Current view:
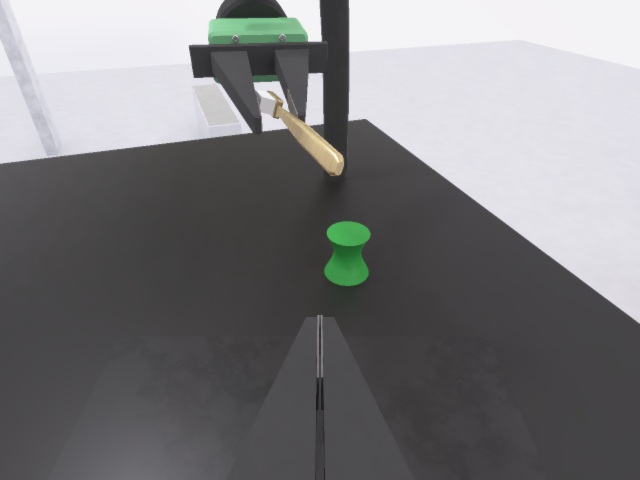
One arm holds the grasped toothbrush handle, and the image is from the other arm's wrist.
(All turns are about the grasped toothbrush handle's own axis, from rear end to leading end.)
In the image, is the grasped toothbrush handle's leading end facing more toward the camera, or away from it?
Toward
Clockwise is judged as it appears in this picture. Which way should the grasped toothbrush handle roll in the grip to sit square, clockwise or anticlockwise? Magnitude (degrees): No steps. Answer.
19° anticlockwise
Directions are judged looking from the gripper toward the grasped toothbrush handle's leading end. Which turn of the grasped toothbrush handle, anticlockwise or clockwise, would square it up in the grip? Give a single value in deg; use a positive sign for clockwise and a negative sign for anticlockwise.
19
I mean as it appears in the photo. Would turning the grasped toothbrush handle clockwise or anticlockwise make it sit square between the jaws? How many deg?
19° anticlockwise
